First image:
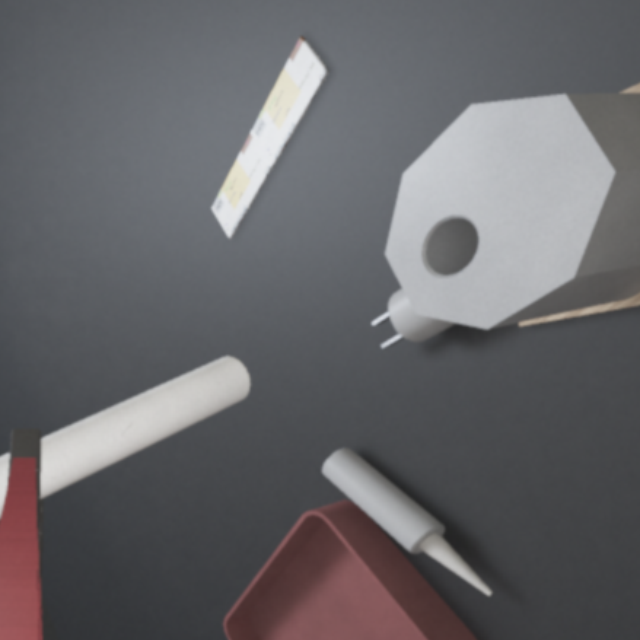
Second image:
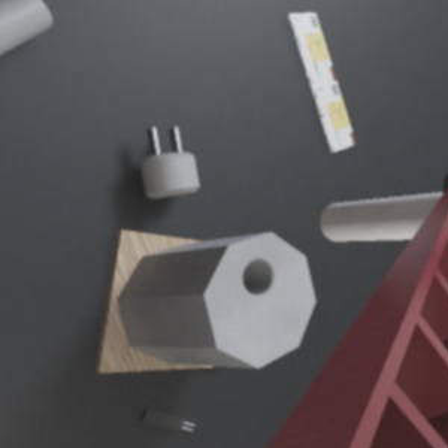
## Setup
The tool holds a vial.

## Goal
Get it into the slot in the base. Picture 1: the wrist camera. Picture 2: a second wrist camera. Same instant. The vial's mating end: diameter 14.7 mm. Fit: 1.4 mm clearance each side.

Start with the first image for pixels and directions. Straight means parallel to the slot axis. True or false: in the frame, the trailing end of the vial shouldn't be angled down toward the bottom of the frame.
True

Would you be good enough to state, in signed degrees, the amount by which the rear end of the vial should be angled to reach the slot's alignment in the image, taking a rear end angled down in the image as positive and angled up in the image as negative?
-10.0°

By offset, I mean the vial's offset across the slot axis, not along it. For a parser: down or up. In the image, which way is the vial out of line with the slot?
down

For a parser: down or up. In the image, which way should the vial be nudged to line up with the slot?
up

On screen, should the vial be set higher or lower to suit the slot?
higher

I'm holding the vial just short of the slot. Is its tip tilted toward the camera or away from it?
Away from the camera.

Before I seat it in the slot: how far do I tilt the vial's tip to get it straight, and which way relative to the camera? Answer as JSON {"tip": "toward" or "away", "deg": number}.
{"tip": "toward", "deg": 6.0}

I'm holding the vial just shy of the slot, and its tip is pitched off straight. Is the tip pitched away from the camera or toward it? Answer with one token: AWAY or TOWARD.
AWAY

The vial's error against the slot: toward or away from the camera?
Away

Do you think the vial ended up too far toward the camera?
No
